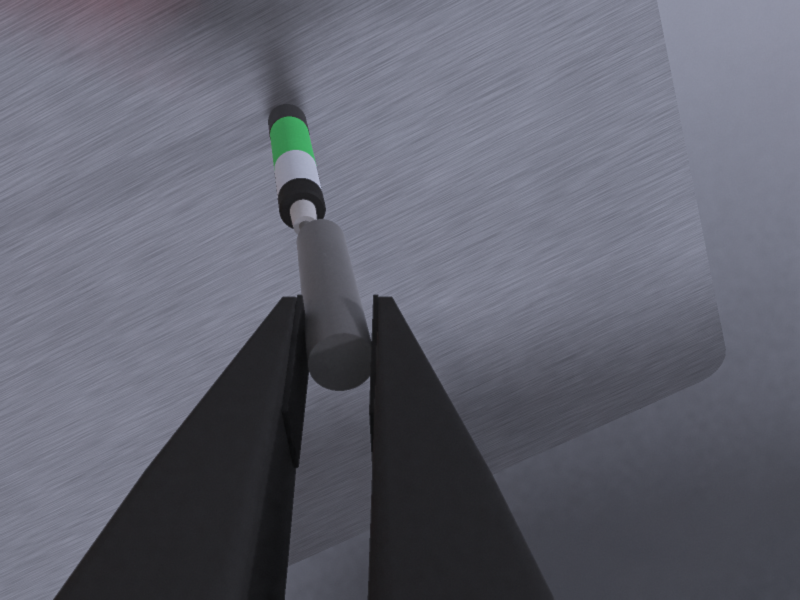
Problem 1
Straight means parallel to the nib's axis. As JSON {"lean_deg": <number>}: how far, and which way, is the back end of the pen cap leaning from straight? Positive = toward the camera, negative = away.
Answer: {"lean_deg": 9}
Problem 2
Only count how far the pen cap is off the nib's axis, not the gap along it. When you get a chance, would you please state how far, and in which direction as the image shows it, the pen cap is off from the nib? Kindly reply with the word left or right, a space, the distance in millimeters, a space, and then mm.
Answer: right 3.1 mm
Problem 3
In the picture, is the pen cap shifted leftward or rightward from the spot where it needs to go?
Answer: It's shifted rightward.
